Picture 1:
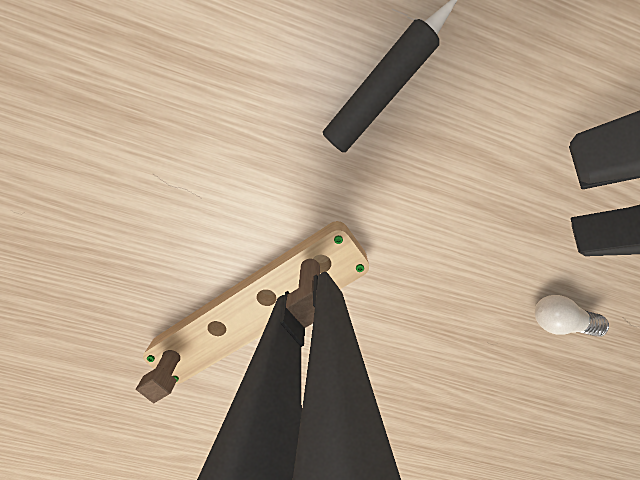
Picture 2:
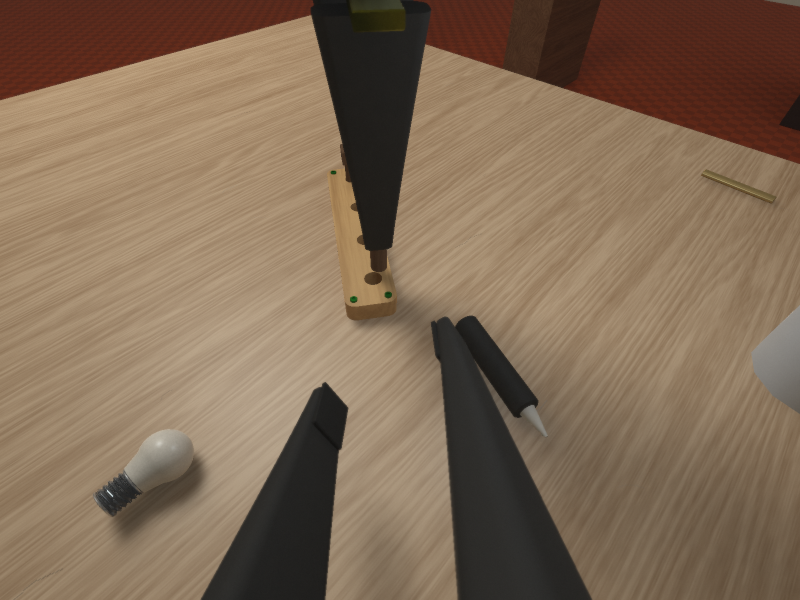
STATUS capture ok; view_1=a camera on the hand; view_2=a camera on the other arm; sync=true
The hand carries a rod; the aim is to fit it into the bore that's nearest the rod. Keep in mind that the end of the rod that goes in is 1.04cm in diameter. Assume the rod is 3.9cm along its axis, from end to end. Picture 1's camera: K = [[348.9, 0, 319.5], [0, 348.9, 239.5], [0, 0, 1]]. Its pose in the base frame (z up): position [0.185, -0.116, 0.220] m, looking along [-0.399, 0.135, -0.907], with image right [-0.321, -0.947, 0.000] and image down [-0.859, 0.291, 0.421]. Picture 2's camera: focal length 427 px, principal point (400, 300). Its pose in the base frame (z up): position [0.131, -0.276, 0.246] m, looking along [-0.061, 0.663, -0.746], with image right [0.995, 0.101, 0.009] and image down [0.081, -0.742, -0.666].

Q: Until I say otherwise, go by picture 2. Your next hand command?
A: Move the rod 4 mm to the left and 4 mm toward the viewer. Then slide it straight in.
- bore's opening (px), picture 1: (321, 263)
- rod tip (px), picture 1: (310, 267)
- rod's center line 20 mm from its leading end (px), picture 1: (309, 287)
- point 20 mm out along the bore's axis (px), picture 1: (321, 283)
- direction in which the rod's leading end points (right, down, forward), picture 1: [0.00, -0.42, 0.91]
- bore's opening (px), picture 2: (373, 278)
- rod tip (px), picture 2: (378, 266)
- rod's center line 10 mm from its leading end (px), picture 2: (378, 254)
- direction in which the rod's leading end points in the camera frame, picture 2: [-0.01, 0.67, 0.75]
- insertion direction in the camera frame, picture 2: [-0.01, 0.67, 0.75]
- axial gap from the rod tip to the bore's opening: 6 mm
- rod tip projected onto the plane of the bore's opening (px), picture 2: (379, 273)
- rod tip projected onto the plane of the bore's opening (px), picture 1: (310, 261)

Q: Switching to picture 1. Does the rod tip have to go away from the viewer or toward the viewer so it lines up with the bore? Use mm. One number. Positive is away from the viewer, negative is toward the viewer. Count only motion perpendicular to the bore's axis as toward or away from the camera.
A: 1

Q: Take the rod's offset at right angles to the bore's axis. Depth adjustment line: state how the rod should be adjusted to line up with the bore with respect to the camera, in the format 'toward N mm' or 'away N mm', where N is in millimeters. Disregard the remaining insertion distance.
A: away 1 mm
